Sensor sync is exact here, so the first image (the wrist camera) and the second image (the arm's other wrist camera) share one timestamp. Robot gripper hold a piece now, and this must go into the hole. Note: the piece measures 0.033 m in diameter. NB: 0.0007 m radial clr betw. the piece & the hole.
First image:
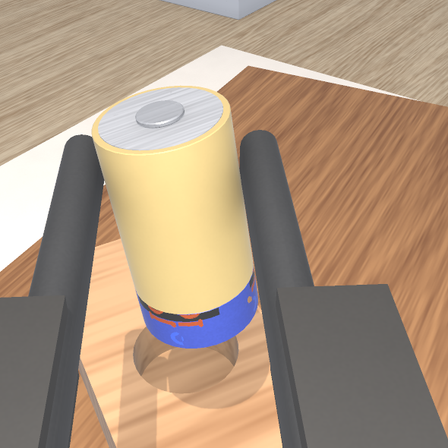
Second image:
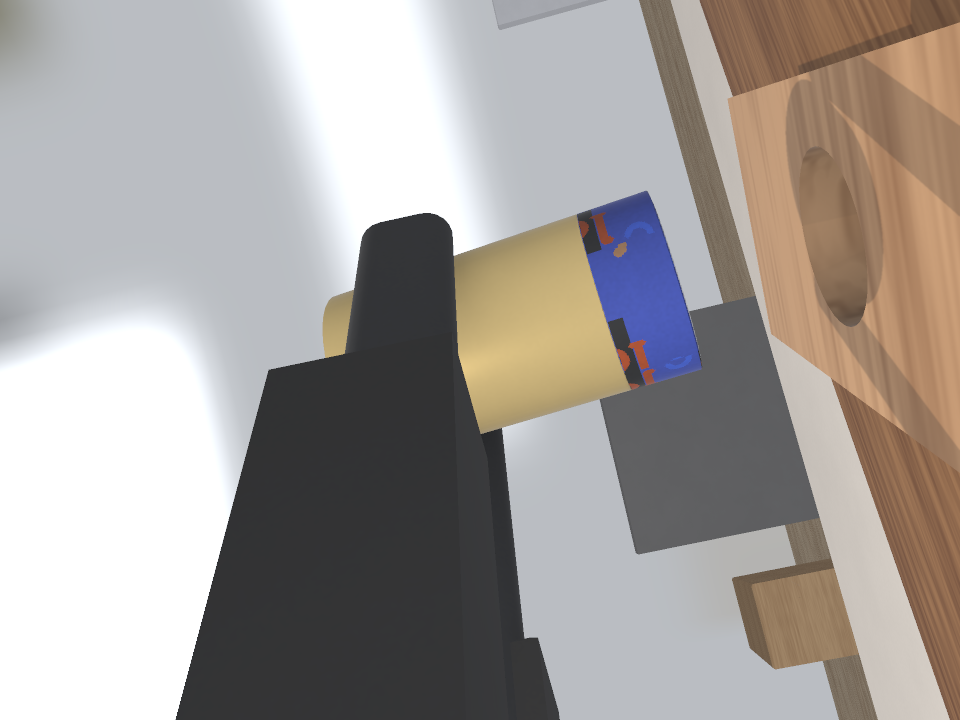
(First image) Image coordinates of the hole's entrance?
(185, 349)
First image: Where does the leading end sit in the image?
(200, 304)
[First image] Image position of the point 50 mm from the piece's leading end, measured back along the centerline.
(168, 155)
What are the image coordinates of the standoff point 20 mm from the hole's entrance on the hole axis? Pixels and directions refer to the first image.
(181, 305)
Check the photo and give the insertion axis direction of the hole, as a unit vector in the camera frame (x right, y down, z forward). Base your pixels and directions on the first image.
[0.04, 0.83, 0.56]
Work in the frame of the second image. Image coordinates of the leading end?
(675, 279)
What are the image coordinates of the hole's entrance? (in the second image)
(830, 237)
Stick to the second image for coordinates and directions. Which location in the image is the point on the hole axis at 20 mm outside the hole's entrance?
(723, 263)
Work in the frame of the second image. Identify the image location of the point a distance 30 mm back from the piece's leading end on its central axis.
(515, 330)
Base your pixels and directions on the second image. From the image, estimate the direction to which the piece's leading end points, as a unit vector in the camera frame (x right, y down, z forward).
[0.94, -0.29, -0.20]
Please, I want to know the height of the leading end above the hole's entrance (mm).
30.9 mm
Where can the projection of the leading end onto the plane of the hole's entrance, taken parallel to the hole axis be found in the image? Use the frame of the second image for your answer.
(853, 237)
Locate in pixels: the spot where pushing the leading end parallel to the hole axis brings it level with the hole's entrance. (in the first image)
(205, 375)
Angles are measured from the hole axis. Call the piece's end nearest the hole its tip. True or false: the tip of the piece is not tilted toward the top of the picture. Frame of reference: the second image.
False
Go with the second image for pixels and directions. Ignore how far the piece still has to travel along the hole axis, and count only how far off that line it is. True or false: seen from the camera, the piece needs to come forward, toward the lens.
False
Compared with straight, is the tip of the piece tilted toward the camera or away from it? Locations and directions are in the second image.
The tip is tilted 5° toward the camera.
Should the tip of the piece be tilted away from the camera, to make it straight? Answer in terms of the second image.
Yes
